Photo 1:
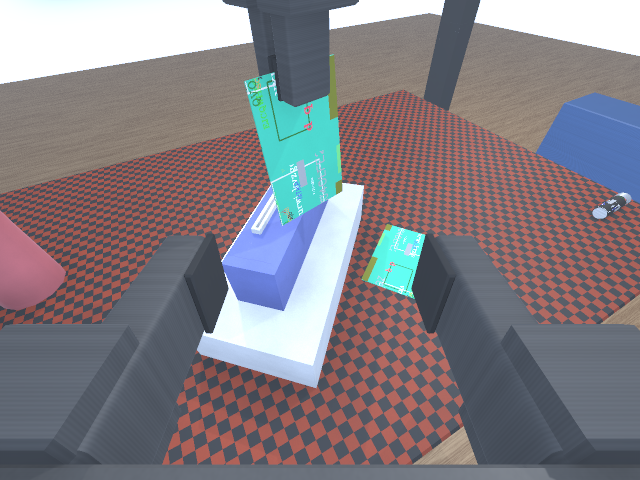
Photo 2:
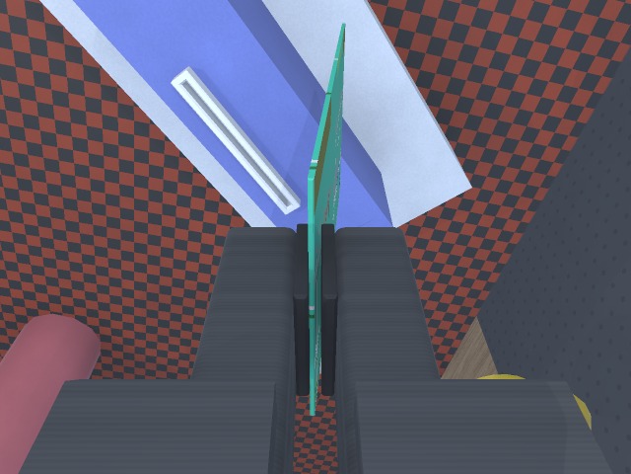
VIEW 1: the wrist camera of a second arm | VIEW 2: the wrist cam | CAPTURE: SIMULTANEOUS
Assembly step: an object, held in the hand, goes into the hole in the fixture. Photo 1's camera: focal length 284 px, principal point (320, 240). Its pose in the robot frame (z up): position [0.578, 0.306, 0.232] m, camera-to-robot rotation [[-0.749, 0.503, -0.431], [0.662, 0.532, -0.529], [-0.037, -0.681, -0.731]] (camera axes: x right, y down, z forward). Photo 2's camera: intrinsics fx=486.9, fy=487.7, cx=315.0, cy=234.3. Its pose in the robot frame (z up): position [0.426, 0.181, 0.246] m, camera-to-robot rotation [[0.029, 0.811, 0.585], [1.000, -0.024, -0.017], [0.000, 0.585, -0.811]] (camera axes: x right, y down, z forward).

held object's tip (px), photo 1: (313, 207)
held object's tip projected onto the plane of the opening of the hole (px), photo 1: (314, 215)
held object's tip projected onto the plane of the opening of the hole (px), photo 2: (339, 107)
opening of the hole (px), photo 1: (271, 202)
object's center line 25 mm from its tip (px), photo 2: (335, 153)
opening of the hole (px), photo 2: (240, 150)

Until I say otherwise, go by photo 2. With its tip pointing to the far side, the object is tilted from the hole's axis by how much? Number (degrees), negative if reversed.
-1
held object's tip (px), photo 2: (340, 116)

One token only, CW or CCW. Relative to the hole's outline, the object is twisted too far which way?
CW

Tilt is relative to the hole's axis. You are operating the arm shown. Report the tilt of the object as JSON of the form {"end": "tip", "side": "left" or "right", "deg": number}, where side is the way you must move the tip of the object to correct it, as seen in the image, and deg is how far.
{"end": "tip", "side": "left", "deg": 6}
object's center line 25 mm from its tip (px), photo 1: (309, 175)
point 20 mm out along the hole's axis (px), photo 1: (267, 180)
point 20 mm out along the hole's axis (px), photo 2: (232, 179)

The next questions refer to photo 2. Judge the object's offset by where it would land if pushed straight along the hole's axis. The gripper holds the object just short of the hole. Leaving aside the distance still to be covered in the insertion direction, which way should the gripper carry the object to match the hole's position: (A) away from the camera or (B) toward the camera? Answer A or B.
A

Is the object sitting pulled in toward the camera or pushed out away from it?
Pulled in toward the camera, 19 mm.
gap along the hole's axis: 7 mm
